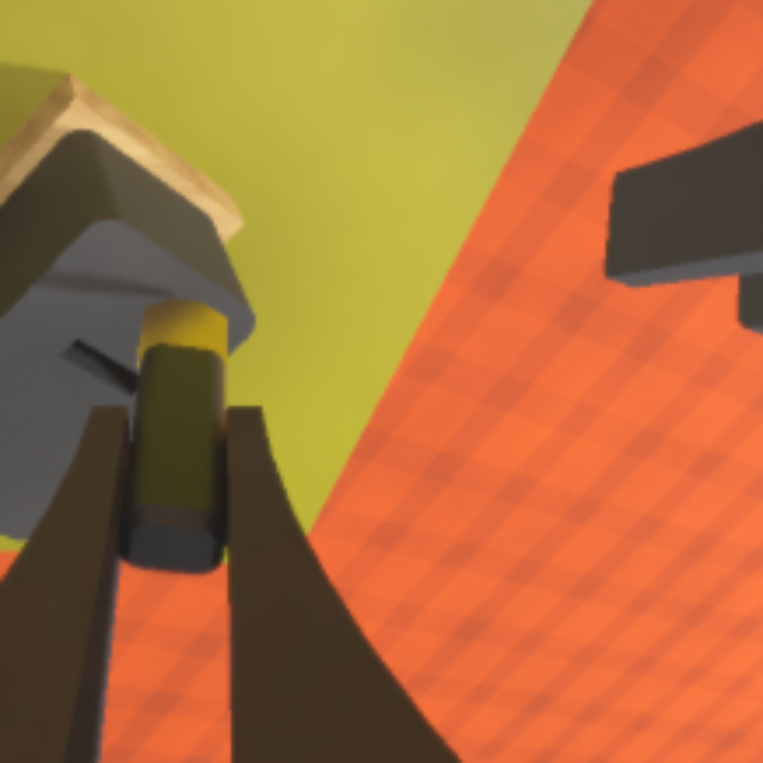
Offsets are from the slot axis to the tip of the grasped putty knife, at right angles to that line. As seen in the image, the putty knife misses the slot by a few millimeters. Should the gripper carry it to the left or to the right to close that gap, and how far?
To the left, 22.0 mm
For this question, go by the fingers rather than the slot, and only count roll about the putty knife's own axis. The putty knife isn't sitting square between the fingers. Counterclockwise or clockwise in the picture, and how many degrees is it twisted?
Clockwise, 8°
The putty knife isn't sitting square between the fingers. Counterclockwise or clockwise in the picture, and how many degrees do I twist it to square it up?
Counterclockwise, 8°
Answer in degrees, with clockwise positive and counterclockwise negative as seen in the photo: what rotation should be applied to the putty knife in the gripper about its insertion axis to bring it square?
-8°
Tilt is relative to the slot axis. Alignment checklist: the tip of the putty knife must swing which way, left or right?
left
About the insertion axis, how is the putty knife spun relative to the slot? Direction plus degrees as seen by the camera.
CCW 35°
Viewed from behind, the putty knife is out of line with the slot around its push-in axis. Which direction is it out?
Counterclockwise
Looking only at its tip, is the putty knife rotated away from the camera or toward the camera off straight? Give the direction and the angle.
Away from the camera, 15°
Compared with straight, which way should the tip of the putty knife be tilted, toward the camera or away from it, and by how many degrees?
Toward the camera, 15°
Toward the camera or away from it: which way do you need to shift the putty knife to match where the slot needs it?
Away
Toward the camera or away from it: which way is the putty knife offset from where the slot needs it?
Toward
